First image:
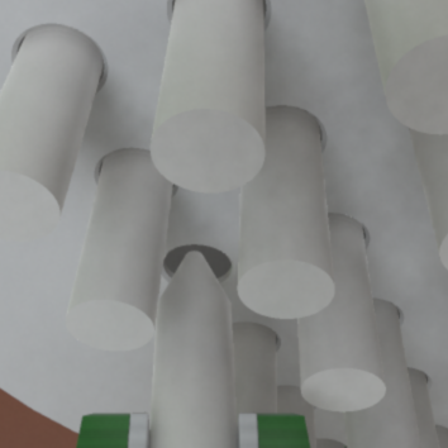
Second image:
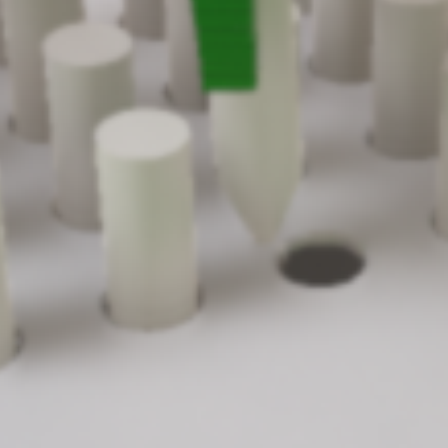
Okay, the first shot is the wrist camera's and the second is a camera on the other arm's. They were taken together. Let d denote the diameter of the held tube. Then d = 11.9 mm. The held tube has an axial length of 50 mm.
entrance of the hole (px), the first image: [197, 269]
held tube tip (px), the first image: [194, 256]
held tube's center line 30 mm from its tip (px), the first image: [193, 423]
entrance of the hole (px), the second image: [321, 258]
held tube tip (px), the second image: [264, 239]
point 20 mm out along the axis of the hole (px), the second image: [321, 142]
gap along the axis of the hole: 3.6 mm
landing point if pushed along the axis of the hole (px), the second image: [264, 259]
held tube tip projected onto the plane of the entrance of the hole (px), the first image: [195, 240]
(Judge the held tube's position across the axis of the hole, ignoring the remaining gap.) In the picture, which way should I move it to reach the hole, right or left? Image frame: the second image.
right
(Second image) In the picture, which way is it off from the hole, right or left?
left
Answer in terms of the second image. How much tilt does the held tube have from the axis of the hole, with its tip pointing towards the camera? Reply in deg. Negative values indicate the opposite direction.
+4
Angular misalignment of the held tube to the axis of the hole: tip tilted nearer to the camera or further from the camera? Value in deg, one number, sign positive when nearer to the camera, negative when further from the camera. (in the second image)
+4
